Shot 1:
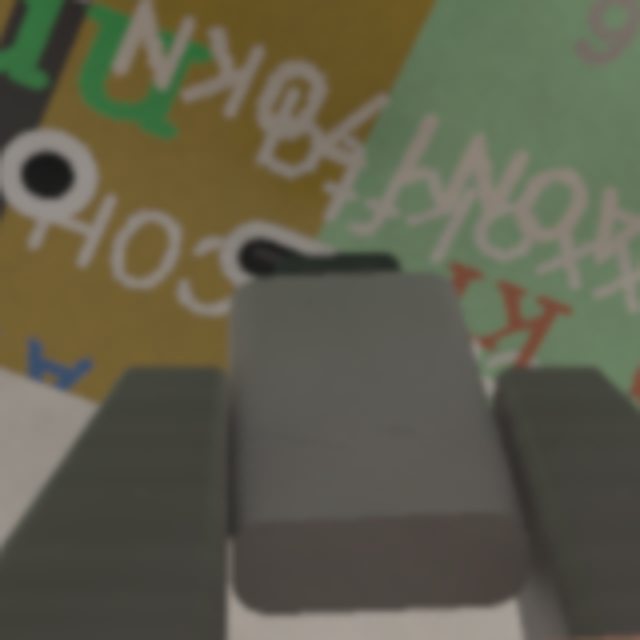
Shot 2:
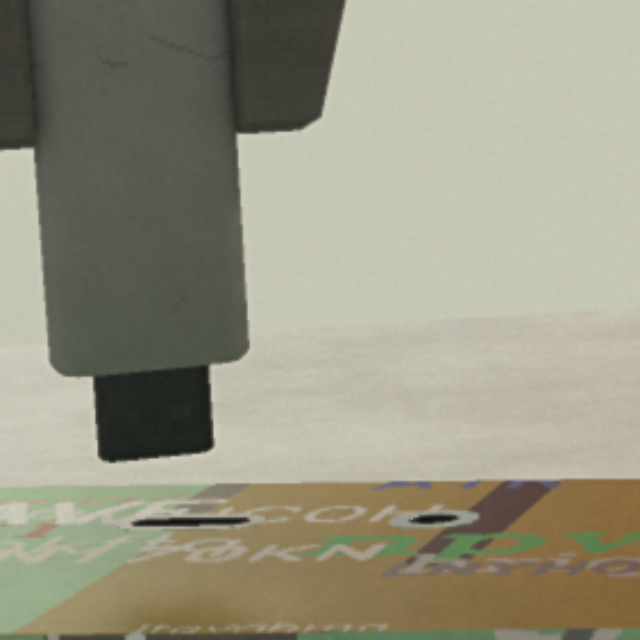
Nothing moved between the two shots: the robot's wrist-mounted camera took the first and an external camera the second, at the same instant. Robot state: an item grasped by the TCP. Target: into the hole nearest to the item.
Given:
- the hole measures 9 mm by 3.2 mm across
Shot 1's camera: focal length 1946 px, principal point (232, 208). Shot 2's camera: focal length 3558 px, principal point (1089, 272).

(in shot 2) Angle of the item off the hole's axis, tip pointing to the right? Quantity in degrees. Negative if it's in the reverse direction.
0

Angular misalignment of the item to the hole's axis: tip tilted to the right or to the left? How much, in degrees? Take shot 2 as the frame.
0 degrees

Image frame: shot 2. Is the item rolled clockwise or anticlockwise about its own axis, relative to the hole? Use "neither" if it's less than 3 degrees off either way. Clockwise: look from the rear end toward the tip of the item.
anticlockwise

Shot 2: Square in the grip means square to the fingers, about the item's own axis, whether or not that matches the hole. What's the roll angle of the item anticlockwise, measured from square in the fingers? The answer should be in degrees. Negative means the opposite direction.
2

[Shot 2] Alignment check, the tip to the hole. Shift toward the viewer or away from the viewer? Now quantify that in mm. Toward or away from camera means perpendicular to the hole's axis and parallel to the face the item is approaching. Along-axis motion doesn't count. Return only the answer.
away, 3.5 mm

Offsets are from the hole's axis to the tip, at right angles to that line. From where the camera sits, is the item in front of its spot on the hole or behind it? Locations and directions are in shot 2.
in front

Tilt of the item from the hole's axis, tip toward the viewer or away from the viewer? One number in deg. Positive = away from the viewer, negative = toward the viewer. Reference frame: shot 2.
7
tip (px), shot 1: (337, 269)
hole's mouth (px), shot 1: (298, 272)
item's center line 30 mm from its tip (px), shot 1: (367, 480)
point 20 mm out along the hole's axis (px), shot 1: (304, 429)
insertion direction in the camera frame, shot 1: [0.01, -0.44, 0.90]
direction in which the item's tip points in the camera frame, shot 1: [0.00, -0.33, 0.95]
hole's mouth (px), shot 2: (190, 522)
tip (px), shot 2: (156, 454)
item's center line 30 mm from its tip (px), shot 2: (129, 50)
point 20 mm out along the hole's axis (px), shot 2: (174, 256)
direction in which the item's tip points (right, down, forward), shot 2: [0.00, 0.97, 0.24]
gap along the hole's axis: 5.9 mm
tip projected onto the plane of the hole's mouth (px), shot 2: (161, 533)
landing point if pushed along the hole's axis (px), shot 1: (334, 228)

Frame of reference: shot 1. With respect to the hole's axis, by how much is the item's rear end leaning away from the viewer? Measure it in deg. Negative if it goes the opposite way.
-7
